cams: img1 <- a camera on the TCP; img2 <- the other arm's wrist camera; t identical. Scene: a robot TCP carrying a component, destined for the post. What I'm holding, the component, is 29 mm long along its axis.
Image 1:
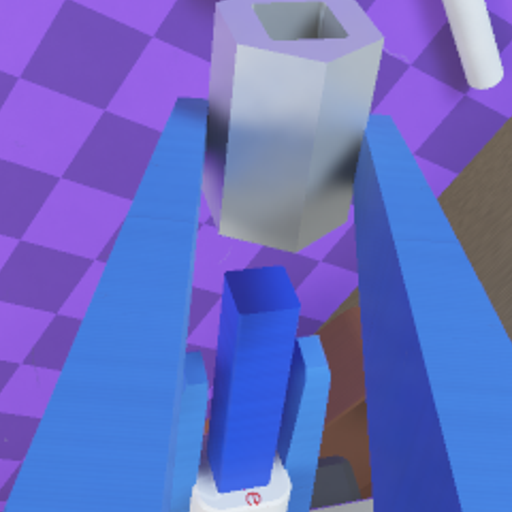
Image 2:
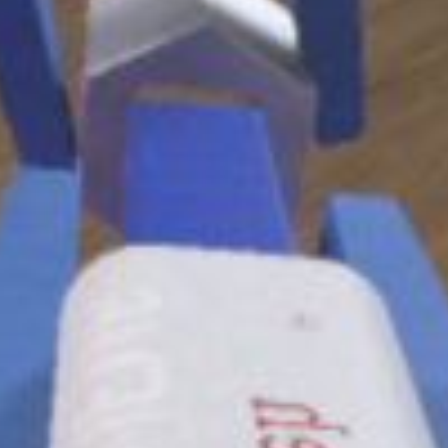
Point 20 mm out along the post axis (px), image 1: [277, 179]
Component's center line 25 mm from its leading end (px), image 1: [295, 47]
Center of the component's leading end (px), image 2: [193, 150]
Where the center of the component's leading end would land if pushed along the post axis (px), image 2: [200, 202]
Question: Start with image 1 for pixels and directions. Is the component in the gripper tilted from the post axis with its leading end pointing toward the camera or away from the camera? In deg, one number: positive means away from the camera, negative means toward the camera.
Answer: 0
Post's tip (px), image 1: [262, 289]
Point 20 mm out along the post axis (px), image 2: [183, 97]
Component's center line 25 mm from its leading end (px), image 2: [185, 72]
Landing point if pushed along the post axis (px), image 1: [263, 277]
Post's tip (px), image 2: [191, 167]
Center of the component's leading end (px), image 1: [273, 206]
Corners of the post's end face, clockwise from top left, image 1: [223, 271], [283, 264], [302, 307], [239, 315]
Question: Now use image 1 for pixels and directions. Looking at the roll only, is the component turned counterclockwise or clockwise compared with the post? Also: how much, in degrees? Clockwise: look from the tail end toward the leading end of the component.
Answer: 0°
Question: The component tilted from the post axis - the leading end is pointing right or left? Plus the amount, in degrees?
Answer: 0°
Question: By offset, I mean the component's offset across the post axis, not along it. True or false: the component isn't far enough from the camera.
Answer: False
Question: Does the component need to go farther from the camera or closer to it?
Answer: Closer to the camera, by 2.7 mm.
